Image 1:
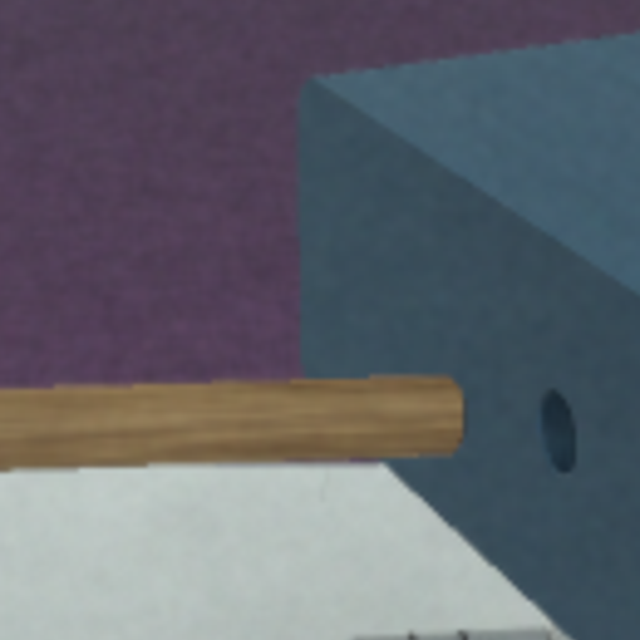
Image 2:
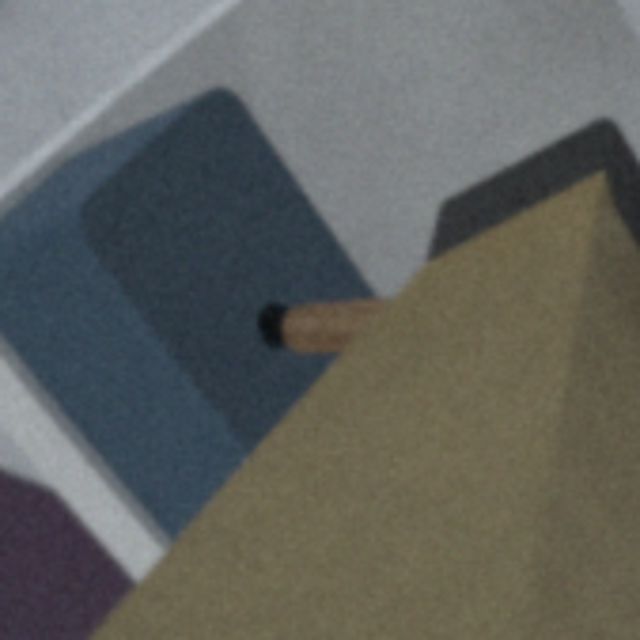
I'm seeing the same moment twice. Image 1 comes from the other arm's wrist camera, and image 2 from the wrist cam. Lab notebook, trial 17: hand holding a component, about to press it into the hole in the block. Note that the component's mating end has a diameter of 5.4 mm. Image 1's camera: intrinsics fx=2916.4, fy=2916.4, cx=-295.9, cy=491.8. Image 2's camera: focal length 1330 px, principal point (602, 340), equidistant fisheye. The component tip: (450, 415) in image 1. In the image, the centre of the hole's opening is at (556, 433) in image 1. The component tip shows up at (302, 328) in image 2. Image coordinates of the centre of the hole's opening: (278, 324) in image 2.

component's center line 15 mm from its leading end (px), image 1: (237, 422)
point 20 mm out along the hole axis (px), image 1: (275, 477)
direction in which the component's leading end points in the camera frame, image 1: [0.98, -0.04, 0.18]
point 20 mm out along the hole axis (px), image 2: (388, 302)
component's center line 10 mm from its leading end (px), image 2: (351, 325)
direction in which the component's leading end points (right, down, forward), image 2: [-0.70, 0.03, 0.72]
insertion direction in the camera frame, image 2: [-0.76, 0.11, 0.65]
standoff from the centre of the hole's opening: 8 mm
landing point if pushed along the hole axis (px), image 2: (262, 336)
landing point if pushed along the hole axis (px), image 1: (561, 398)

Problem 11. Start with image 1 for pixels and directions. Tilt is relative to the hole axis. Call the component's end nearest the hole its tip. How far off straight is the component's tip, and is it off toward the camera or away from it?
3°, away from the camera

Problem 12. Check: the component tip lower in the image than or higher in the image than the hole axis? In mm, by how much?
2 mm higher

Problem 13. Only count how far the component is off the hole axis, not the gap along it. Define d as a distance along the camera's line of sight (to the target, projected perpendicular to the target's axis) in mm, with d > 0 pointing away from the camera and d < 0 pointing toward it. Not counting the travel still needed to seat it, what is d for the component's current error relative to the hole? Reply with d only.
-2

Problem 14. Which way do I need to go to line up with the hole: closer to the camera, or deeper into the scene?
Deeper into the scene.

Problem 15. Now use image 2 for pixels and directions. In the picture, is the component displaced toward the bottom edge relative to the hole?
Yes
